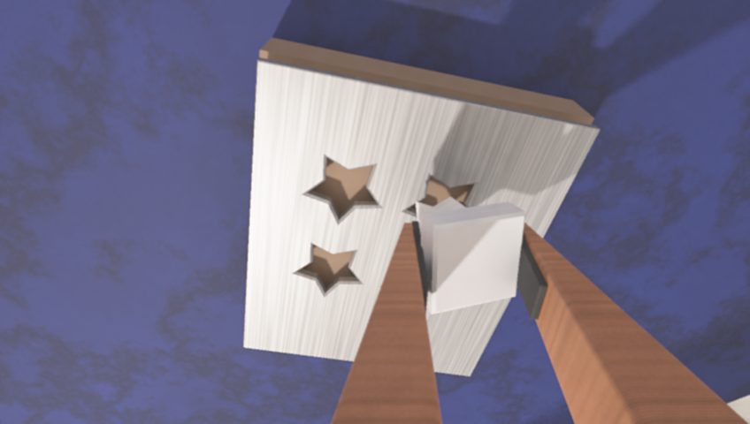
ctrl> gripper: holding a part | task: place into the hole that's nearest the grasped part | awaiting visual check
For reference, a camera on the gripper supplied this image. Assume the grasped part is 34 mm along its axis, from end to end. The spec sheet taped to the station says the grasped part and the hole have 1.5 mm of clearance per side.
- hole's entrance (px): [443, 207]
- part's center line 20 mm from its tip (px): [457, 245]
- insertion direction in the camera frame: [0.00, -0.55, 0.83]
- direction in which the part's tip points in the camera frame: [-0.29, -0.36, 0.89]
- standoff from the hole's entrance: 7.0 mm
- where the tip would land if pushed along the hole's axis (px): [430, 212]
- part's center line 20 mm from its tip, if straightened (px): [439, 257]
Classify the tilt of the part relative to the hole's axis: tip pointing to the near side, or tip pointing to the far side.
far side
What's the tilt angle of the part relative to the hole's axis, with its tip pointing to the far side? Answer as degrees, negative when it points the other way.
7
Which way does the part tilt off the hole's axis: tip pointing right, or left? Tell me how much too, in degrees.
19 degrees left
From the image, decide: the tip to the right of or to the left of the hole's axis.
left
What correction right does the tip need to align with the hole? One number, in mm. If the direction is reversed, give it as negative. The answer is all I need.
5.3
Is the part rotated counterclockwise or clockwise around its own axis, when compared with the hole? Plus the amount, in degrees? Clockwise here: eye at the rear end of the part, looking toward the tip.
11 degrees counterclockwise
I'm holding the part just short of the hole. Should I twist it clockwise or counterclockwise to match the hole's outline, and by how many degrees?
Clockwise, 11 degrees.
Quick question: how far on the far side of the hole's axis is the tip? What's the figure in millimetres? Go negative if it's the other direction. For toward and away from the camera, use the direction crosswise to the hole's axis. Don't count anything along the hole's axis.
1.1
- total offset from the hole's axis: 5.4 mm
